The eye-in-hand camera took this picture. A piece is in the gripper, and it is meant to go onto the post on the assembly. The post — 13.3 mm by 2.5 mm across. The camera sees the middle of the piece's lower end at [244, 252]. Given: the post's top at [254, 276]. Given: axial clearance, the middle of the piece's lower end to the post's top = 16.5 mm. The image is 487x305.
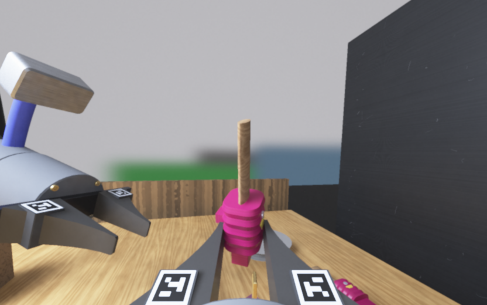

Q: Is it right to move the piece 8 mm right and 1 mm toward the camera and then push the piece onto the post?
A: Not yet. Swing the piece's back end 17.4 deg away from the camera, pivoting on its leading end. Turn it 16.6 deg counterclockwise, as seen from its back end. Then make that move, and slide it straight on.

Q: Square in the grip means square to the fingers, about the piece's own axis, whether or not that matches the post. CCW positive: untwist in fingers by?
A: +16.6°

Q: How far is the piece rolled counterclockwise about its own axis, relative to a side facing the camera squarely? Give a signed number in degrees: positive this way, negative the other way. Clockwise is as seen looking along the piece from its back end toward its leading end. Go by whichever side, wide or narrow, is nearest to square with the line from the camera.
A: -16.5

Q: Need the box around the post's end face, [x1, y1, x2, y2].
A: [253, 271, 256, 282]

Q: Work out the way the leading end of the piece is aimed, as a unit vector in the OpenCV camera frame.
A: [0.00, 0.92, 0.38]

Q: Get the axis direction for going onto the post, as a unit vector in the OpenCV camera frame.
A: [-0.02, 1.00, 0.09]

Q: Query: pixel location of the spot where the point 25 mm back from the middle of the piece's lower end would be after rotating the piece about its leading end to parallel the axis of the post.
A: [245, 218]

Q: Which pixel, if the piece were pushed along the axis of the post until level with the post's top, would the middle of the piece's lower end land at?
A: [243, 275]
